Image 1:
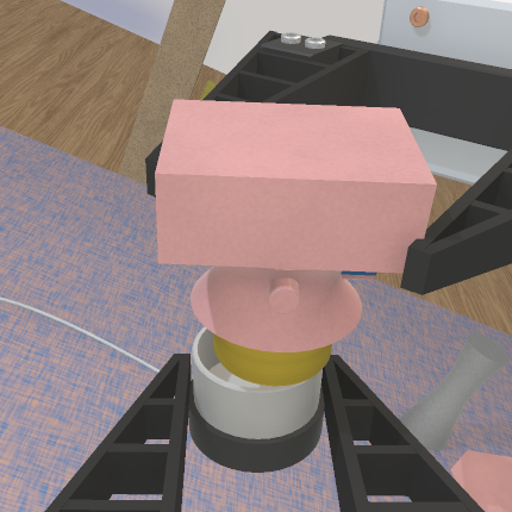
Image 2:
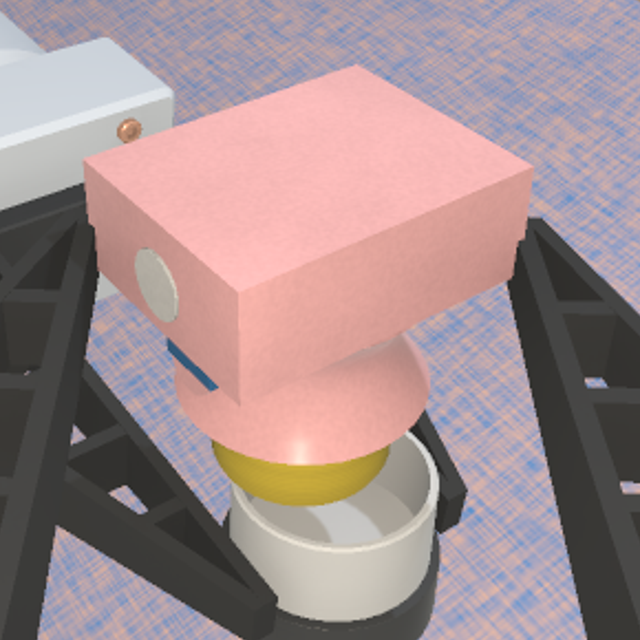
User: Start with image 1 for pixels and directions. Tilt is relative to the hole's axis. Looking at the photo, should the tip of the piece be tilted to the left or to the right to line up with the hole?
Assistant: To the right.
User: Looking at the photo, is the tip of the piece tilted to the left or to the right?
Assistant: To the left.
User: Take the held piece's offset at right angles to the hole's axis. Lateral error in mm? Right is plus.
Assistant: 3.0 mm
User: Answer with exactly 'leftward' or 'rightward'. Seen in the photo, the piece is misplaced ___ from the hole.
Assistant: rightward
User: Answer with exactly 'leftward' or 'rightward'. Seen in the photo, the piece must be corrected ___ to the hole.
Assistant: leftward
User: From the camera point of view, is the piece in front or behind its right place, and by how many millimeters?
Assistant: In front, 4.5 mm
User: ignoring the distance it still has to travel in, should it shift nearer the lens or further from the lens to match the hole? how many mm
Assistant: further from the lens, 4.5 mm
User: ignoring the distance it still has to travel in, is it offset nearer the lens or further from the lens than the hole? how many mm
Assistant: nearer the lens, 4.5 mm
